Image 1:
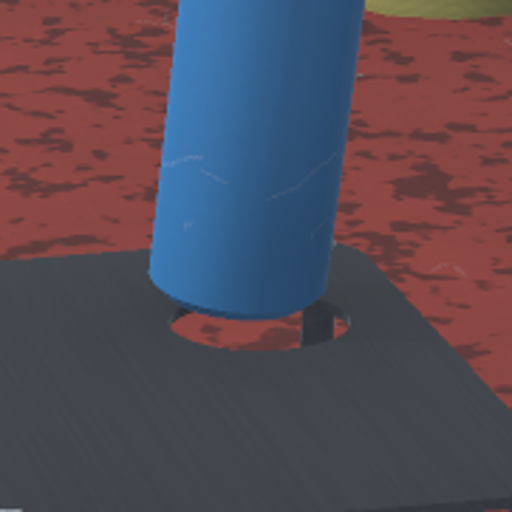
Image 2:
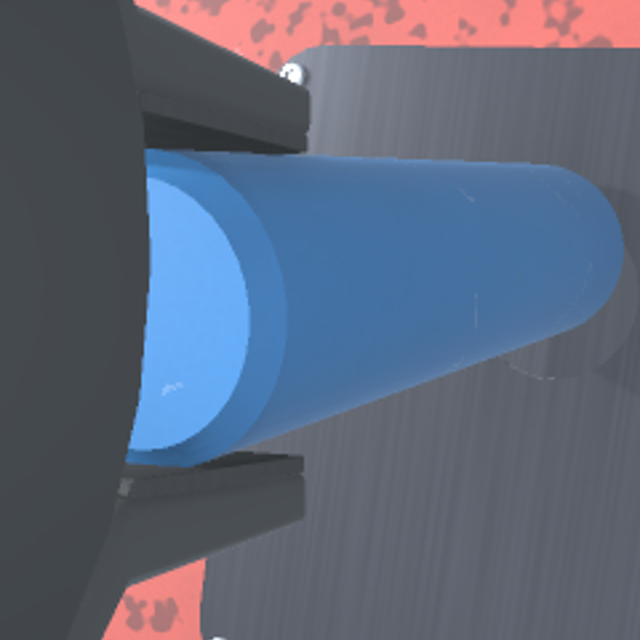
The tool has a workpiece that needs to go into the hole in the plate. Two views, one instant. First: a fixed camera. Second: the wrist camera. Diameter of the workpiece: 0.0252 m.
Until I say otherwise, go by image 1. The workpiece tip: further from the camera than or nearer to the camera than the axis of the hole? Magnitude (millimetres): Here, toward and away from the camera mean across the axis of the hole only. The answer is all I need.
Further, 5.7 mm
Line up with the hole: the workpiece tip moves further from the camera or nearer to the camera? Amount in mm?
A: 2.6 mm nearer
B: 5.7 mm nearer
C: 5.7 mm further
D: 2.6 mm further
B
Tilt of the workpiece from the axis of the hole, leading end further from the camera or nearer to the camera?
Further
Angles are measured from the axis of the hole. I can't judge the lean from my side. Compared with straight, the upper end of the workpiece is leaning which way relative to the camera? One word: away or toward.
toward
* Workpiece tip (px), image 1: [235, 290]
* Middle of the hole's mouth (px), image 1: [259, 321]
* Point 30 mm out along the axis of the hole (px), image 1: [264, 115]
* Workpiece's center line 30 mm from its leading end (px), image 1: [260, 92]
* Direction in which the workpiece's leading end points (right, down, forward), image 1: [-0.01, 0.86, 0.51]
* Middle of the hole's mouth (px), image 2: [552, 294]
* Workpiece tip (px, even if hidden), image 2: [539, 249]
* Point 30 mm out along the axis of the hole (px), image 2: [471, 286]
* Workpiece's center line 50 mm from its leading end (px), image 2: [407, 270]
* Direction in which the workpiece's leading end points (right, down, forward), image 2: [0.53, -0.09, 0.85]
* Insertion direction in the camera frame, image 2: [0.57, 0.02, 0.82]
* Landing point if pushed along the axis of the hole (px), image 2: [546, 251]
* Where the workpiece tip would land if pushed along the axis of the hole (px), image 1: [235, 308]
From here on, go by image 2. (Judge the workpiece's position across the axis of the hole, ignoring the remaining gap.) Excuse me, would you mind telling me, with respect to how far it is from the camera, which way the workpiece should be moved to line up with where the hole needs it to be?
Nearer the camera
